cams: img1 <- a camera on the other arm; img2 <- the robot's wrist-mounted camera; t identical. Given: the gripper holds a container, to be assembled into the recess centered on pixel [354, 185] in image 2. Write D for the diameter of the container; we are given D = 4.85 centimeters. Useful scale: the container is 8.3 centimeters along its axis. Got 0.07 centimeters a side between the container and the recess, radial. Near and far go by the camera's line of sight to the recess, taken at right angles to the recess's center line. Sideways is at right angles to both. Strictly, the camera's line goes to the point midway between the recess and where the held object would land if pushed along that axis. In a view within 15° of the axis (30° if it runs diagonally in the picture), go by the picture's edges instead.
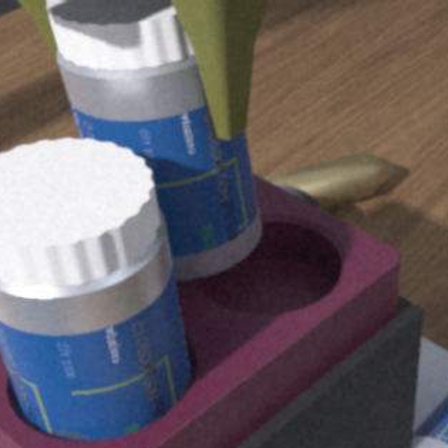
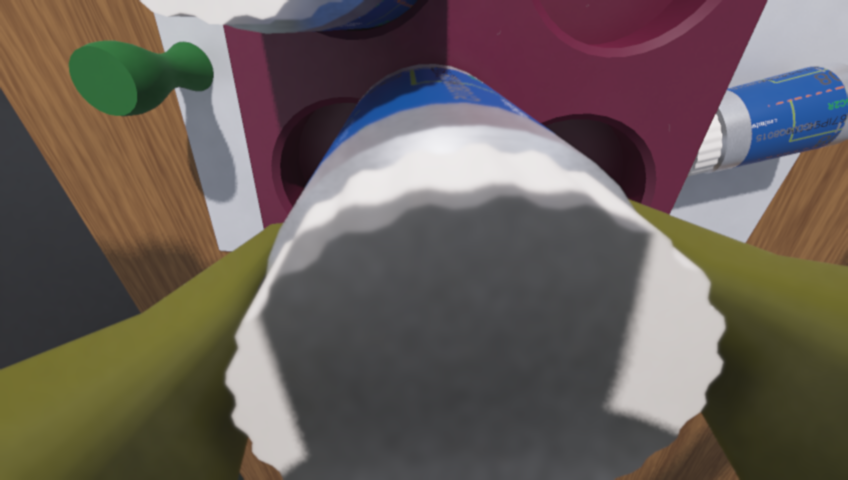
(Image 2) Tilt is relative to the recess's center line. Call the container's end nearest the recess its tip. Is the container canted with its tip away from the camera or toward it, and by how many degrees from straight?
Tip away from the camera, 3°
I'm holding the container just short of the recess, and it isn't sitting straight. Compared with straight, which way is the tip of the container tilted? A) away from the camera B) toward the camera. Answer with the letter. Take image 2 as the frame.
A
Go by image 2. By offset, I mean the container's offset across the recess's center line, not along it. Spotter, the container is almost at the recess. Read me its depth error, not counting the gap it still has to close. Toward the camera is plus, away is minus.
+20.0 mm
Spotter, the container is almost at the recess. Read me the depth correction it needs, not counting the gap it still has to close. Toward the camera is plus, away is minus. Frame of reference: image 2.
-20.0 mm
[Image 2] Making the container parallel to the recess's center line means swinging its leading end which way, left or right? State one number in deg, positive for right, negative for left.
+5
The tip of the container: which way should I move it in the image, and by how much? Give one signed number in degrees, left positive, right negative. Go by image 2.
-5°
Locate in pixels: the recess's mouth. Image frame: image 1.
[268, 260]
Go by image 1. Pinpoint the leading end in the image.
[190, 241]
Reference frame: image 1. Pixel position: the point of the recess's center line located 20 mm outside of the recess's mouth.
[264, 212]
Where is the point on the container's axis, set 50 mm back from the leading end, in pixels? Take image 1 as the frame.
[158, 103]
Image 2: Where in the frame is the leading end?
[428, 154]
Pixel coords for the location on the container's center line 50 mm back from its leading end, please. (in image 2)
[444, 241]
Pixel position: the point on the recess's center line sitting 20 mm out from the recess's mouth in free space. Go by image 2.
[338, 212]
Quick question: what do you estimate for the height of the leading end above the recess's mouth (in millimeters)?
3.9 mm
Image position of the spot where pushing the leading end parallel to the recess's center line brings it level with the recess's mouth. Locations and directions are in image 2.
[428, 150]
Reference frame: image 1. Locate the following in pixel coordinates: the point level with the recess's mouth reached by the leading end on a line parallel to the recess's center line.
[191, 250]
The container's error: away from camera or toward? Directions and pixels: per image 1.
Away from the camera.
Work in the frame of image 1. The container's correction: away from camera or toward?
Toward the camera.
